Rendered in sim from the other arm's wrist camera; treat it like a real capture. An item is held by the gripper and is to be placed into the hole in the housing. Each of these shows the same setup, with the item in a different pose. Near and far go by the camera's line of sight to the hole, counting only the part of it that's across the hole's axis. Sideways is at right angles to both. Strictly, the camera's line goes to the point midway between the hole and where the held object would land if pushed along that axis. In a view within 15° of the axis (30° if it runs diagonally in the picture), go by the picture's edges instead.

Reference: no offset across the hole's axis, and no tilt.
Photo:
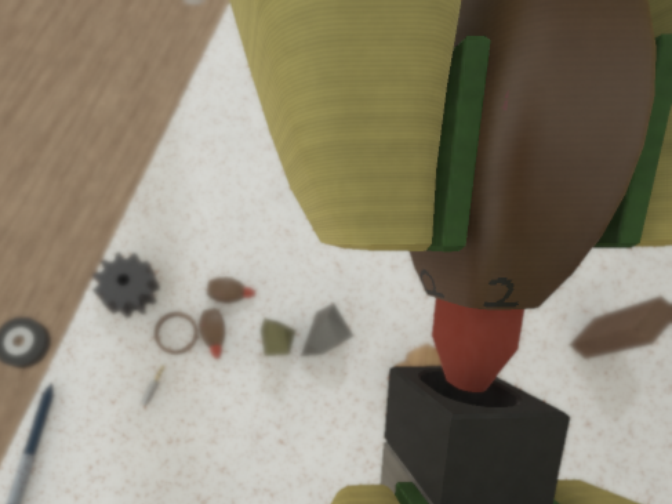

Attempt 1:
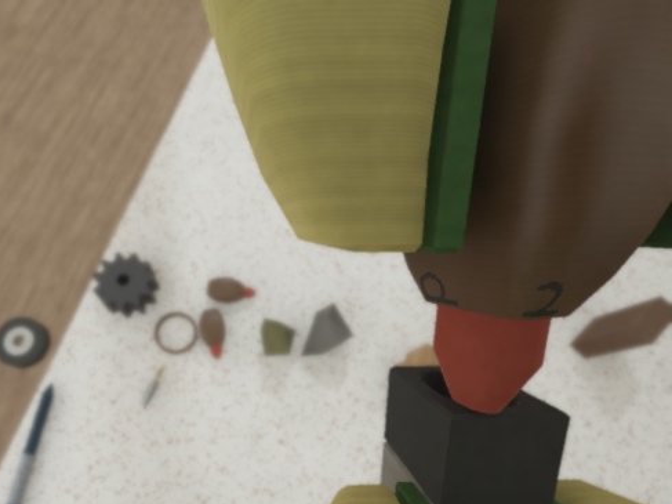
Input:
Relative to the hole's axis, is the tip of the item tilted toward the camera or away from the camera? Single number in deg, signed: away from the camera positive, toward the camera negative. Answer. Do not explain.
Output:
0.0
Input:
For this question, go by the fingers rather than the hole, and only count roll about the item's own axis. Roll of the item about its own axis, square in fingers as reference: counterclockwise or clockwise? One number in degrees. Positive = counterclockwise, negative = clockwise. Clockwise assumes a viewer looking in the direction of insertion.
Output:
14.2
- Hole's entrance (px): (465, 385)
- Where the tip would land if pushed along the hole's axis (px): (475, 407)
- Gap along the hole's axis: 0.5 mm

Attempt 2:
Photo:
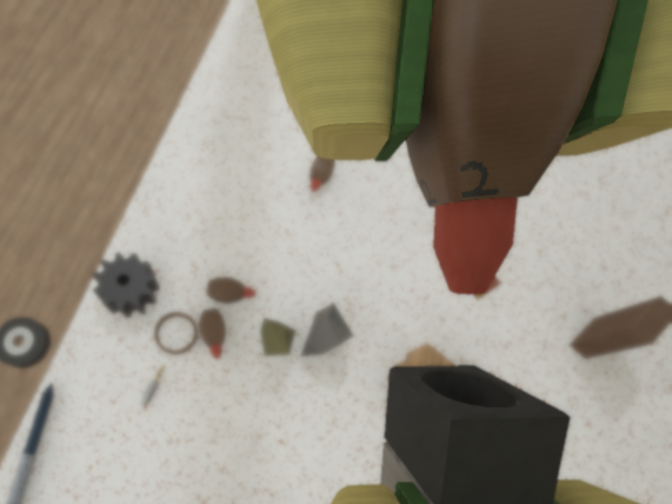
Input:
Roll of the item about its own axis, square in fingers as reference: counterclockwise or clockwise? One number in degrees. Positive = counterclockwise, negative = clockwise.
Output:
0.0
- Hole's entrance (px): (465, 385)
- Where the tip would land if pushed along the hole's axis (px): (455, 378)
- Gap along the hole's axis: 11.1 mm

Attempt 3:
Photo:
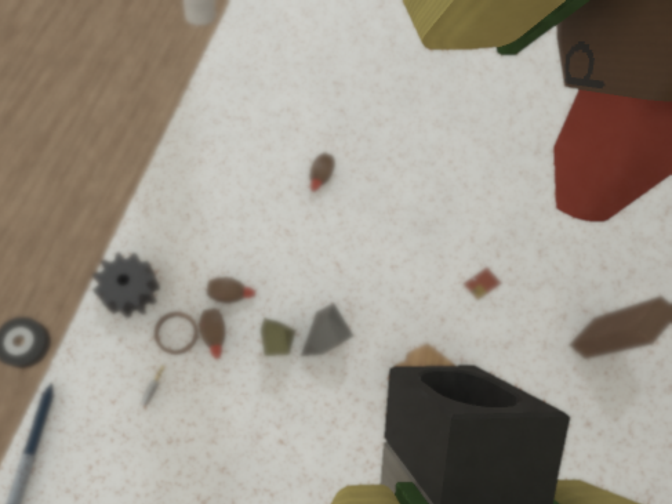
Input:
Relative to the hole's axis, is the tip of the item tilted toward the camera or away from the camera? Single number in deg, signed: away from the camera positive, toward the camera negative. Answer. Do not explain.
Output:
20.6
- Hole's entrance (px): (465, 385)
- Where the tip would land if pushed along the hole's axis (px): (546, 396)
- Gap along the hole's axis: 19.7 mm

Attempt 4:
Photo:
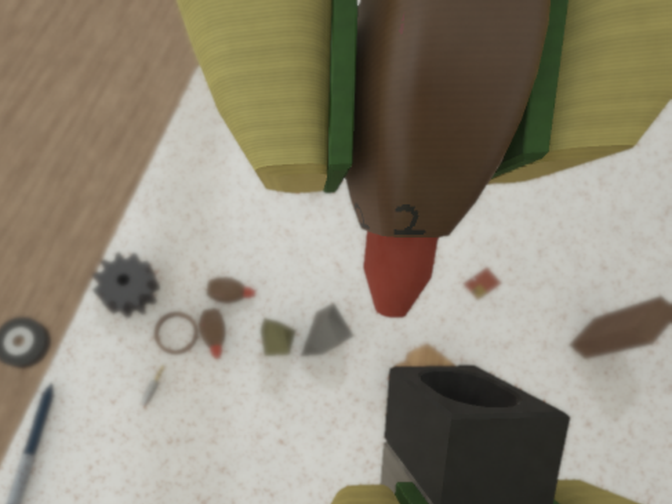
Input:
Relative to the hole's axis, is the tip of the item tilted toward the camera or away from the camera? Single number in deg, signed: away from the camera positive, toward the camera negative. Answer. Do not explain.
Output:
5.5
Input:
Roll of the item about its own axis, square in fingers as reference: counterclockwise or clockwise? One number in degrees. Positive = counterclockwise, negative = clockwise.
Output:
8.5
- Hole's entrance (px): (465, 385)
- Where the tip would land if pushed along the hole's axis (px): (385, 370)
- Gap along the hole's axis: 8.0 mm

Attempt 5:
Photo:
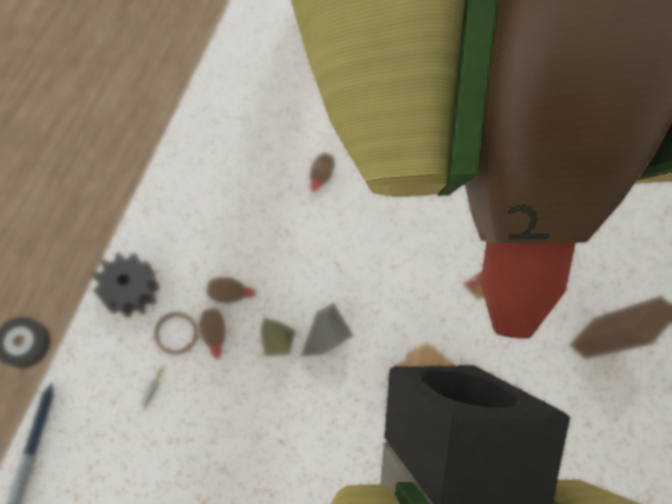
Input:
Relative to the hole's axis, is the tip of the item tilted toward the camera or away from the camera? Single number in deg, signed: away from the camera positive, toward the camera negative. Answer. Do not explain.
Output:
0.0
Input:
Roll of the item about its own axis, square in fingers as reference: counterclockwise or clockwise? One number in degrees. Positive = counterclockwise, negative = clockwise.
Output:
-0.4
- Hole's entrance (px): (465, 385)
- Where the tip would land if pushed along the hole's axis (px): (502, 387)
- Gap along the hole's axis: 6.6 mm

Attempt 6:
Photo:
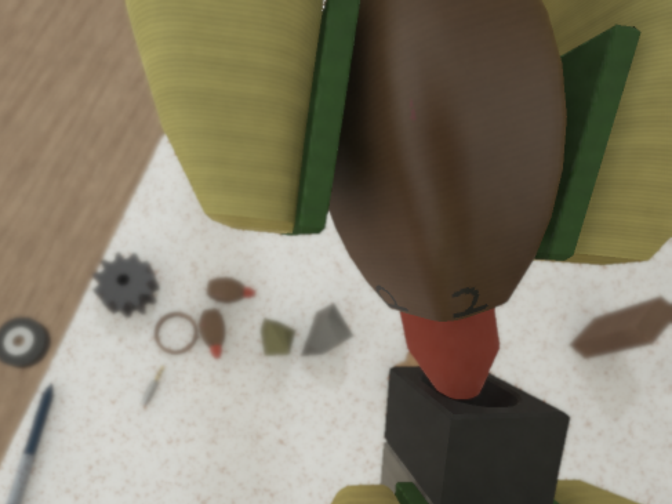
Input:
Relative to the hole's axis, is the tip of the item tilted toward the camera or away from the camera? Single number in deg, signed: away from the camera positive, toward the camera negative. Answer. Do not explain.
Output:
9.1
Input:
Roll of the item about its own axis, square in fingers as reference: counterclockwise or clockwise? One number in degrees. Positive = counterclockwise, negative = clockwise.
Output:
7.9
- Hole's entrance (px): (465, 385)
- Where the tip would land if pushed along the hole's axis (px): (456, 396)
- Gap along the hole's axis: 0.8 mm
